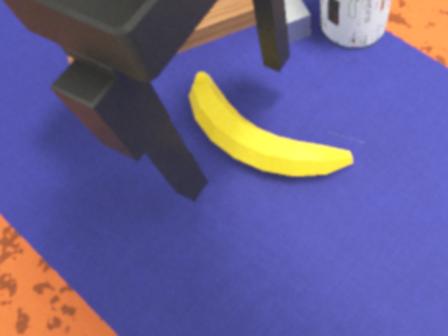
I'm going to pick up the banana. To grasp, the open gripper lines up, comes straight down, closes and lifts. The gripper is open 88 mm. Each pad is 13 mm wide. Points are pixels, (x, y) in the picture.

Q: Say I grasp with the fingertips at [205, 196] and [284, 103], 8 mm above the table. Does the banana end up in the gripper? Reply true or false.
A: true
